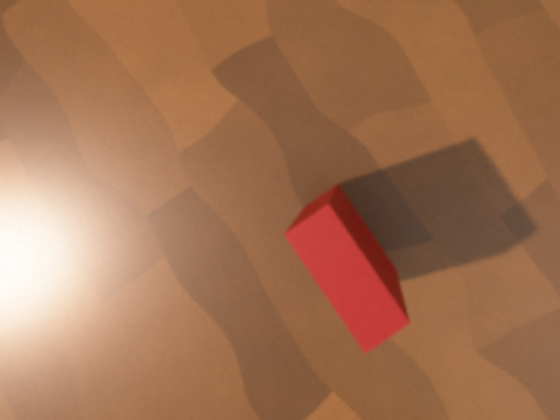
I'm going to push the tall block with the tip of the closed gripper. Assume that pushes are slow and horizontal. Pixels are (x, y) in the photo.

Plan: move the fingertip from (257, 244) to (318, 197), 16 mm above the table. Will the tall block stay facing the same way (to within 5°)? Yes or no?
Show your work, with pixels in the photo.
In the photo, it goes mostly right.
The center of mass is at (349, 254). Projected to the push's height, it's at (350, 243).
The push's line passes above the center of mass.
Pushing right, above the center of mass, turns it clockwise.
Answer: No
